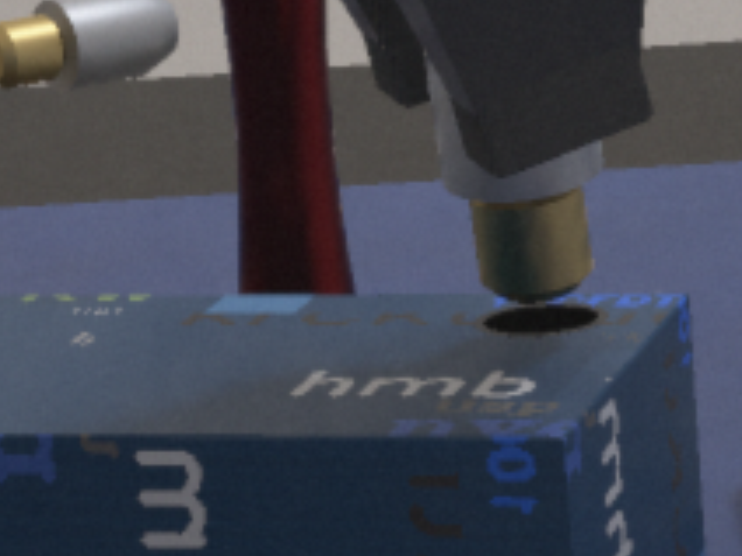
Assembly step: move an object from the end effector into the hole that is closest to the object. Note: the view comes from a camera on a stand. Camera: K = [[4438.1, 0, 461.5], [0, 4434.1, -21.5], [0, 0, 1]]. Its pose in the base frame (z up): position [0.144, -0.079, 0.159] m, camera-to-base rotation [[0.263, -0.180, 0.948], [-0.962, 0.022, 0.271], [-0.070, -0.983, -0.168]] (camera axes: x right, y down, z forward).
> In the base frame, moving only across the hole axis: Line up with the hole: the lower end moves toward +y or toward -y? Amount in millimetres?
1 mm +y
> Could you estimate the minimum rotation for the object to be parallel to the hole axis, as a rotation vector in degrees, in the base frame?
[1, 9, 0]
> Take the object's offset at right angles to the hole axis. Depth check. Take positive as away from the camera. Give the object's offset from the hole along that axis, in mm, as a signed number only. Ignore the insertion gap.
-5
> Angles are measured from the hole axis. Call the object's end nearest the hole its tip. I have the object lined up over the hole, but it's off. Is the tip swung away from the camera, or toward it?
Away from the camera.
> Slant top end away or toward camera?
away
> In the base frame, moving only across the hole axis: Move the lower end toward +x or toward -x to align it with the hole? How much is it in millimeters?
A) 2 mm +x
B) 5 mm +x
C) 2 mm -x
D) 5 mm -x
B
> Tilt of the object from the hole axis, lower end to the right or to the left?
right
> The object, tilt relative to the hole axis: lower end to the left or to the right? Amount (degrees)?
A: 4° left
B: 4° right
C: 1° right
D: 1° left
B
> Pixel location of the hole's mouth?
(541, 319)
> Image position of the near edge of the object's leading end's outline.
(539, 302)
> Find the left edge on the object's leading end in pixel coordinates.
(499, 292)
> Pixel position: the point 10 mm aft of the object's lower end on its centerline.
(527, 205)
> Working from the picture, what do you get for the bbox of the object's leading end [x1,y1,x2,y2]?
[499, 272, 578, 303]
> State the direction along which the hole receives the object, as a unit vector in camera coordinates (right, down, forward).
[0.07, 0.98, 0.17]
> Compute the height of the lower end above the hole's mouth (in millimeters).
5
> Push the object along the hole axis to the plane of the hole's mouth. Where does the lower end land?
(541, 330)
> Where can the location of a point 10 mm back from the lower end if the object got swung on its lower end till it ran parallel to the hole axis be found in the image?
(532, 201)
